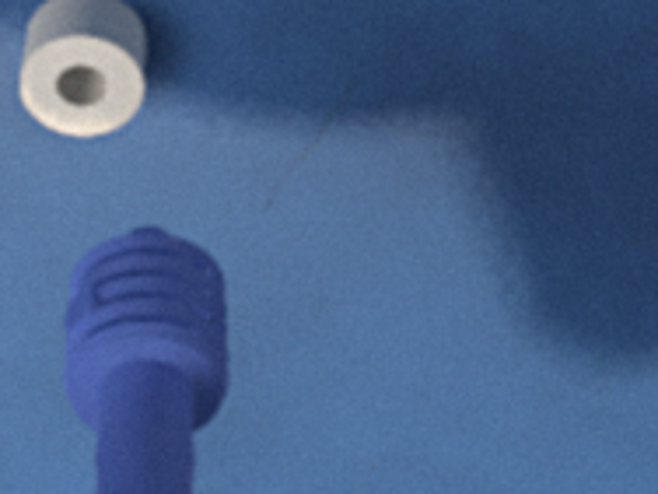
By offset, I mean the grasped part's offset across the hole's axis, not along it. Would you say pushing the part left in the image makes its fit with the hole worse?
No
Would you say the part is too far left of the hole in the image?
No
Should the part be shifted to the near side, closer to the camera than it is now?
No
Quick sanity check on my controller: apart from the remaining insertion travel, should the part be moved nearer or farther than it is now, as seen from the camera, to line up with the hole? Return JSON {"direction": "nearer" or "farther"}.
{"direction": "farther"}
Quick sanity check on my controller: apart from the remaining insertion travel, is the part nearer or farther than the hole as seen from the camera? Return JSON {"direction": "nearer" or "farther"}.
{"direction": "nearer"}
